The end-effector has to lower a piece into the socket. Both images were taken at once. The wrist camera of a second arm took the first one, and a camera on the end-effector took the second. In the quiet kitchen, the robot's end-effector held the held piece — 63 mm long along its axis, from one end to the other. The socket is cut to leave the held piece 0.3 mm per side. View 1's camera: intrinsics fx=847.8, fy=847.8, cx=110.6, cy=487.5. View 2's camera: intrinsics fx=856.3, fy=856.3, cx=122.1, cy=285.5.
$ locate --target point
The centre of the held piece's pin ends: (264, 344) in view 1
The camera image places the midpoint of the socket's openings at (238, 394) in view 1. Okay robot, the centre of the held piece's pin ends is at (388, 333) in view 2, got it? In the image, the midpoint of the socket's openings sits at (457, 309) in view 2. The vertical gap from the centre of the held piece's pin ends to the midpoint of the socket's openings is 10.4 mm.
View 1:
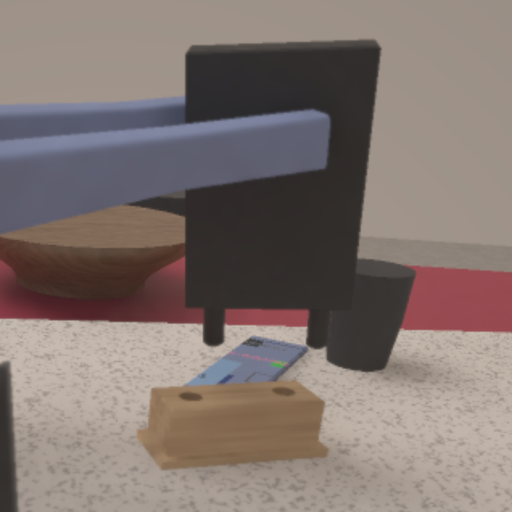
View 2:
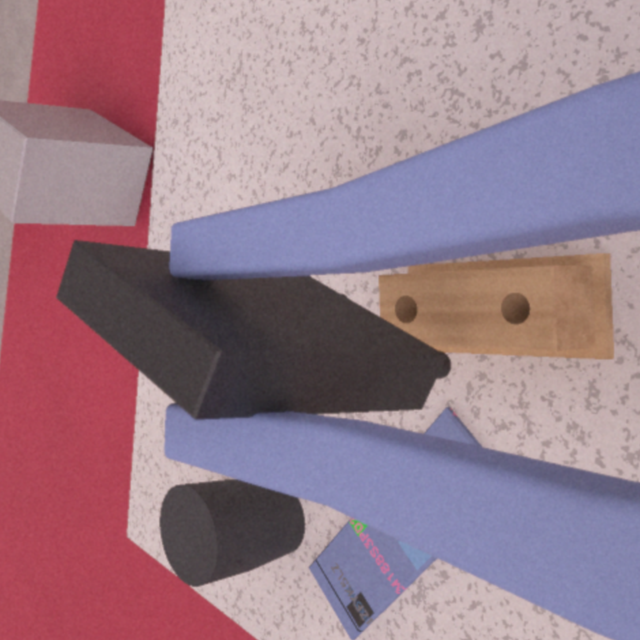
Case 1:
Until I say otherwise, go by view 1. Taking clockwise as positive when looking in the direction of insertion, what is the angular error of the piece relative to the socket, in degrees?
26°
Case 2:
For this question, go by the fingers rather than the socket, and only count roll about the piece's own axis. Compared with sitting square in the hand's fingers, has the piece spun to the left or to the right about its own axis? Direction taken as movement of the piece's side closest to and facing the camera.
left
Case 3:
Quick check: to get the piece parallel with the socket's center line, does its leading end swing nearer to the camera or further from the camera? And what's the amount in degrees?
7° nearer
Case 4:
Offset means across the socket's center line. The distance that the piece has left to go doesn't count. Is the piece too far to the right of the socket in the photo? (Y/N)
Y
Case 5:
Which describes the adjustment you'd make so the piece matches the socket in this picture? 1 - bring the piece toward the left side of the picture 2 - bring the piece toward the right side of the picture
1
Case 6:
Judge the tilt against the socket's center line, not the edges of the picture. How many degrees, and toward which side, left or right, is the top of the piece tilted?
5 degrees, left
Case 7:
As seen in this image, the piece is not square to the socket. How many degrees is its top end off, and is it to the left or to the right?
5 degrees, to the left
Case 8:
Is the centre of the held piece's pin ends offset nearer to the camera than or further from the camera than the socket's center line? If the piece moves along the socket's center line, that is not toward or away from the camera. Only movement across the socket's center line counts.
further
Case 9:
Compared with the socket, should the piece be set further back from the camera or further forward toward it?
Further forward
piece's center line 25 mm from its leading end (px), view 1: (270, 239)
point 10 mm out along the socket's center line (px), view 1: (243, 353)
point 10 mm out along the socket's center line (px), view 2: (420, 310)
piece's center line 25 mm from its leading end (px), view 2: (301, 329)
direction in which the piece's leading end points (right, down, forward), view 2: [0.78, 0.06, 0.62]
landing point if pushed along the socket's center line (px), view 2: (425, 331)
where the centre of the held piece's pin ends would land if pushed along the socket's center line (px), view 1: (258, 385)
